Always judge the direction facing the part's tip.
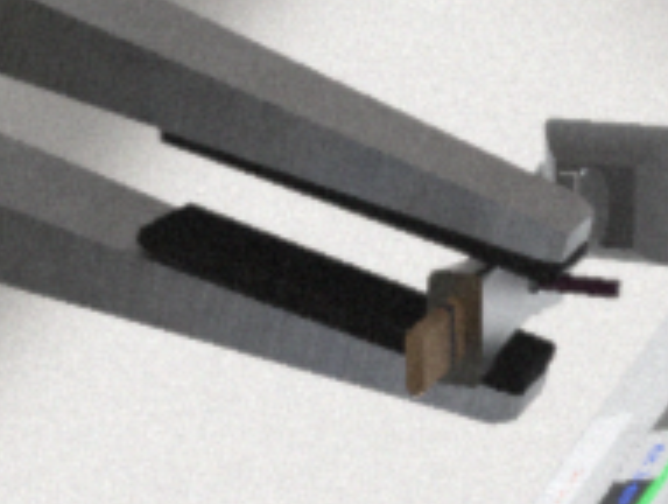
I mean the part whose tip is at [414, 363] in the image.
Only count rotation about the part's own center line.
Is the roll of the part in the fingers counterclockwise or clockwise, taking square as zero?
Counterclockwise
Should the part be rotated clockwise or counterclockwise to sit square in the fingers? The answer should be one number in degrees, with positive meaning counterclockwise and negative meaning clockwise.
-15
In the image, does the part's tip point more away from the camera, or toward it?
Toward
